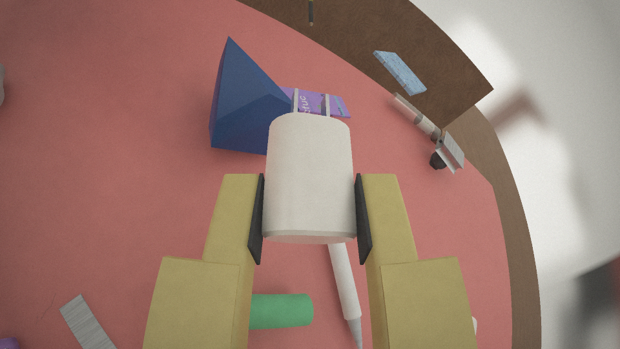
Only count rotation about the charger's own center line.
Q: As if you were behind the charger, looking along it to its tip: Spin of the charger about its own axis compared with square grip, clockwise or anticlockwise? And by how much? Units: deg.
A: 15 degrees clockwise
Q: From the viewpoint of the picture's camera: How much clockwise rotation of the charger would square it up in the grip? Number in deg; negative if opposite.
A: -15
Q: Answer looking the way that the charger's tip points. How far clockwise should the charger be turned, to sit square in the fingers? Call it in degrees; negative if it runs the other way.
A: -15
